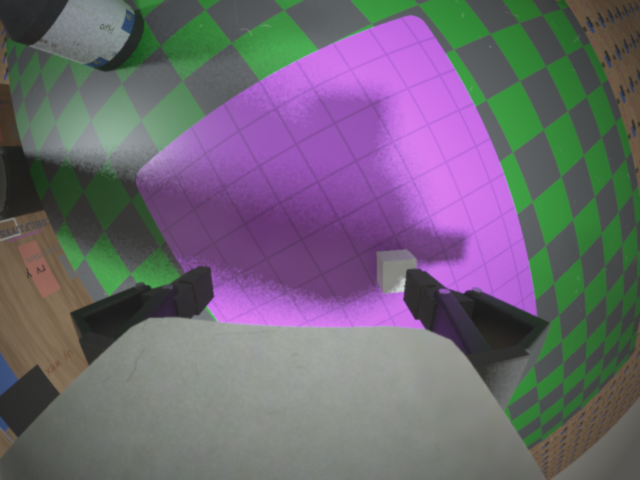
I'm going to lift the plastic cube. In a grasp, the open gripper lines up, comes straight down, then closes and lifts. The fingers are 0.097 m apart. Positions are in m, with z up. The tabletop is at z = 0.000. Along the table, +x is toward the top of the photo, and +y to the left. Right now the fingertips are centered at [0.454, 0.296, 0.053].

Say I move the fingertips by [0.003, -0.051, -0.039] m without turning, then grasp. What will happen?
It's held firmly, and lifts cleanly.

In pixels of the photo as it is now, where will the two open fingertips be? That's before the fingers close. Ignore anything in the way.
[315, 256] and [459, 256]

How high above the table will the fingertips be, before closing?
0.014 m
